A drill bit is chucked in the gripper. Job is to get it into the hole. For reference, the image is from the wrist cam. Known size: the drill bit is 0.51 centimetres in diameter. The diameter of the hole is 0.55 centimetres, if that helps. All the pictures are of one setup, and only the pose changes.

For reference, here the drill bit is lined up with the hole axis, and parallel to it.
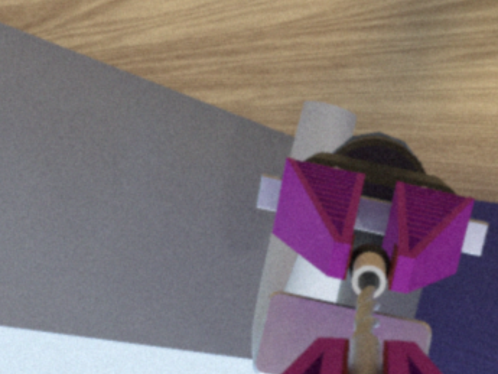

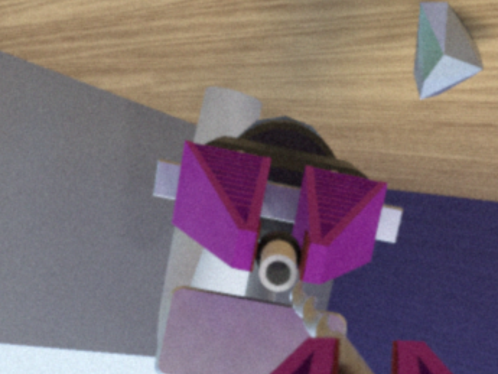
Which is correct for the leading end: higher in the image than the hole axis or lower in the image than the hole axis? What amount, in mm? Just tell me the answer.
4 mm lower
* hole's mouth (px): (278, 273)
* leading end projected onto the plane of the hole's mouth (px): (297, 290)
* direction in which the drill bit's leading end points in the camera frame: [-0.25, -0.25, 0.94]
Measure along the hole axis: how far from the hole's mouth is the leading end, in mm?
Can't tell exactly from nearly end-on: roughly 0 to 7 mm. A side view would help.

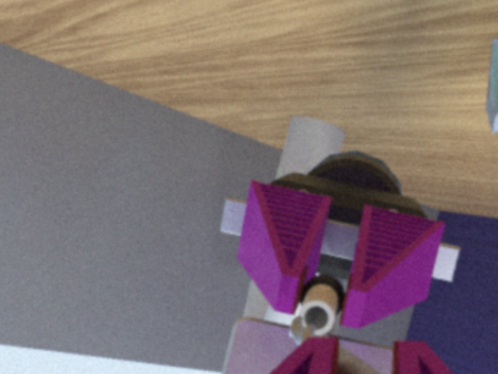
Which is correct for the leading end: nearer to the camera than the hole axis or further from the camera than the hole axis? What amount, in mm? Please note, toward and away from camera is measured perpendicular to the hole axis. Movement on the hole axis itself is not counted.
2 mm further
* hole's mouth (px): (316, 318)
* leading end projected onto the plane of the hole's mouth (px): (298, 319)
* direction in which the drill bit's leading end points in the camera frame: [-0.26, -0.09, 0.96]
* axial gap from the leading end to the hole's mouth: 6 mm

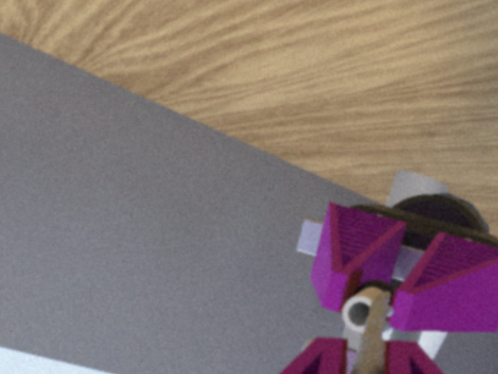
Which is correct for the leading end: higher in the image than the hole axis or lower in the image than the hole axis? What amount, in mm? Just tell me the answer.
3 mm higher
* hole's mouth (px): (360, 314)
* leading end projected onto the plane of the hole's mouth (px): (385, 300)
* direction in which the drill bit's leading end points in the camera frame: [0.08, -0.20, 0.98]
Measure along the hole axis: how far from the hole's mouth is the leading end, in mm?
Can't tell exactly from nearly end-on: roughly 0 to 10 mm. A side view would help.
